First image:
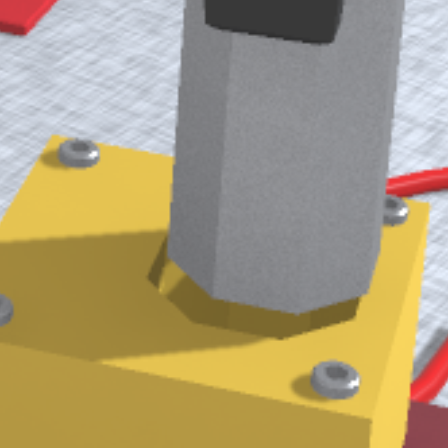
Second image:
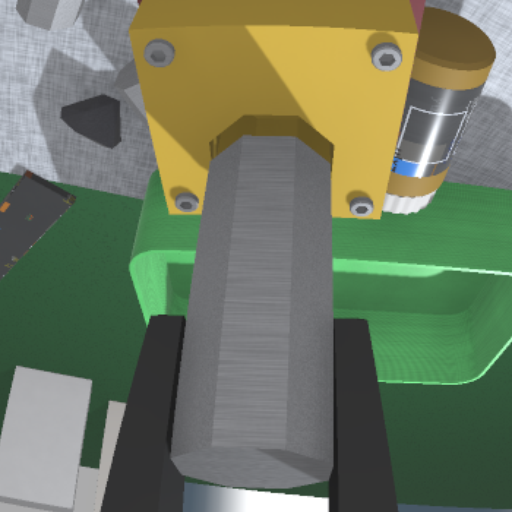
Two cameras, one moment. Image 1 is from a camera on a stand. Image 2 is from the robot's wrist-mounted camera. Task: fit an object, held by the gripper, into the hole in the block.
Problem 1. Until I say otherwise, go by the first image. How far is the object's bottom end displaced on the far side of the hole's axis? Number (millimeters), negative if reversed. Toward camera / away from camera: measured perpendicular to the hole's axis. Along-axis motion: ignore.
-0.4

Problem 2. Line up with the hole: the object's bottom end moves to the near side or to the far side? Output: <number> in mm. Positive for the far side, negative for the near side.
+0.4

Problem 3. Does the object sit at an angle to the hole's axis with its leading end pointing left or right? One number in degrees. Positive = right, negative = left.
0
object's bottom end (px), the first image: [274, 253]
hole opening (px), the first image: [257, 276]
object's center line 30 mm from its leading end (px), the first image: [291, 50]
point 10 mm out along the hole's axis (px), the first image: [263, 210]
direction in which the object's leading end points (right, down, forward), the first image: [-0.04, 0.95, 0.31]
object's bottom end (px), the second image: [270, 179]
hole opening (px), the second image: [271, 161]
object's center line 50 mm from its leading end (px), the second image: [257, 382]
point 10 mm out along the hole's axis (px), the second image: [269, 192]
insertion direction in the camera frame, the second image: [0.03, -0.88, 0.47]
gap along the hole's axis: 3.9 mm
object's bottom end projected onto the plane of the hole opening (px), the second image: [271, 167]
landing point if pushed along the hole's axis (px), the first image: [271, 279]

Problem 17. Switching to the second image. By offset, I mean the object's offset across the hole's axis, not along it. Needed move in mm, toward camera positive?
1.9 mm
